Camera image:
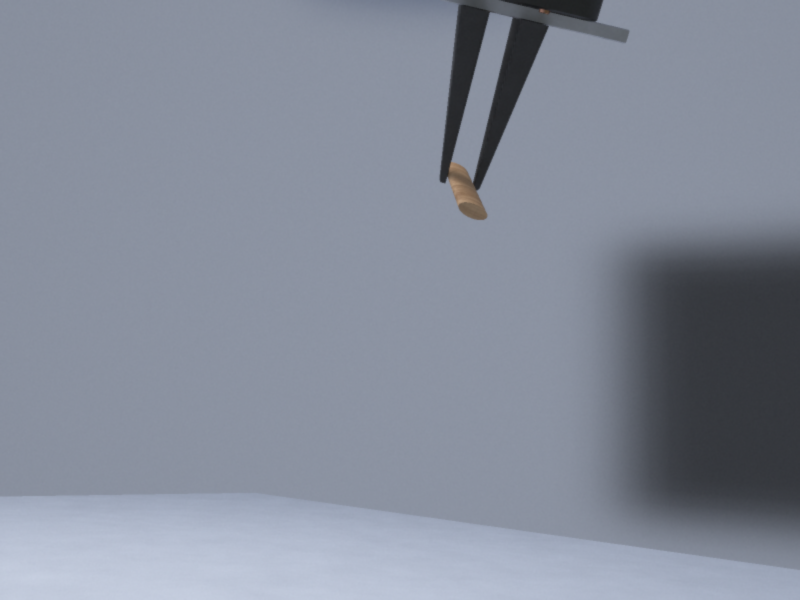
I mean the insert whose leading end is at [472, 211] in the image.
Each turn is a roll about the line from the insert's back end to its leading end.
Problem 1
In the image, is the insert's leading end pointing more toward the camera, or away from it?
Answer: Toward
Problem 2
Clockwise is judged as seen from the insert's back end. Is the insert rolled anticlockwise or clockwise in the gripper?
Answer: Anticlockwise
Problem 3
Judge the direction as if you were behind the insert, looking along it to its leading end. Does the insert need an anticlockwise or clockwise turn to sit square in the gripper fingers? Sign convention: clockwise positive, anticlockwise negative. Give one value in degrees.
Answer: 12
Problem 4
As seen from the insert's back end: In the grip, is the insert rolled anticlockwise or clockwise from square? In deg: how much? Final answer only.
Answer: Anticlockwise, 12 degrees
